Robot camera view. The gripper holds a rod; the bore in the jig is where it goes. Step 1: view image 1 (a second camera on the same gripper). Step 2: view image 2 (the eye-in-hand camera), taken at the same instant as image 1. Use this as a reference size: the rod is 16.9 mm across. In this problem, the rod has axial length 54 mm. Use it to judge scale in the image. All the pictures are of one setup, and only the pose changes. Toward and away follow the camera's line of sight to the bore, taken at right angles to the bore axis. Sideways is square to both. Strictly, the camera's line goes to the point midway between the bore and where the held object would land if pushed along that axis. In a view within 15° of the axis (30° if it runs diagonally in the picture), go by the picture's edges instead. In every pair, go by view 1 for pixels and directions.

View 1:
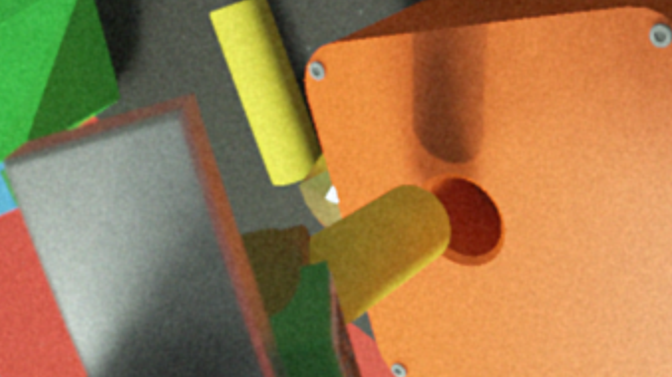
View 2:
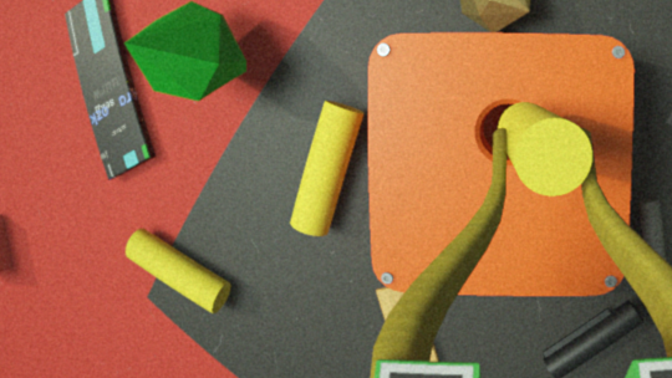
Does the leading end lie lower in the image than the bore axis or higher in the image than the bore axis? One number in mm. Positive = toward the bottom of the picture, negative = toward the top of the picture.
-6

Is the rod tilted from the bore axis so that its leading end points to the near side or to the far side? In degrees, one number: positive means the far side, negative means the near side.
6

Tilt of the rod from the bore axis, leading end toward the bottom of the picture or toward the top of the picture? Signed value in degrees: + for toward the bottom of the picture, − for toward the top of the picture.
3

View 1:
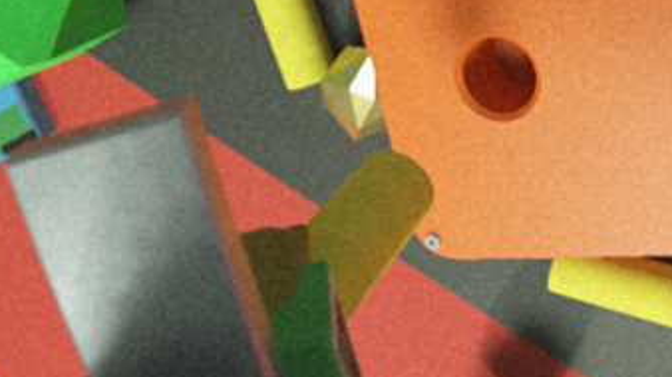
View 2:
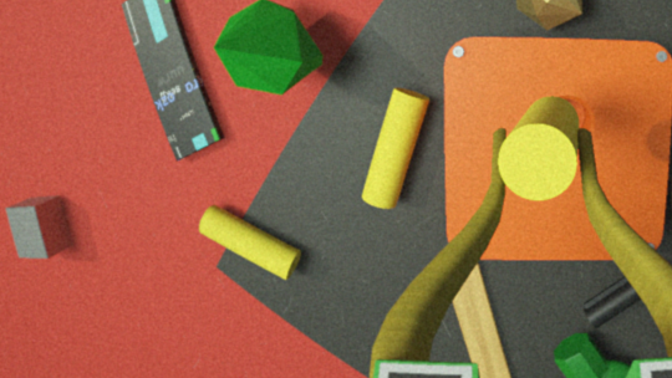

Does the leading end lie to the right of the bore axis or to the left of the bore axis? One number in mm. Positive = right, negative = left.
-4

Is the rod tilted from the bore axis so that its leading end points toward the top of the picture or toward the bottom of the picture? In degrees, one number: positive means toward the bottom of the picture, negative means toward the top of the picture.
-7

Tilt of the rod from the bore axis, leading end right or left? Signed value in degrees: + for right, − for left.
-2

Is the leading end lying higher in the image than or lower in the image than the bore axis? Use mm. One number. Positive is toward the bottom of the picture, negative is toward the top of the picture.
11
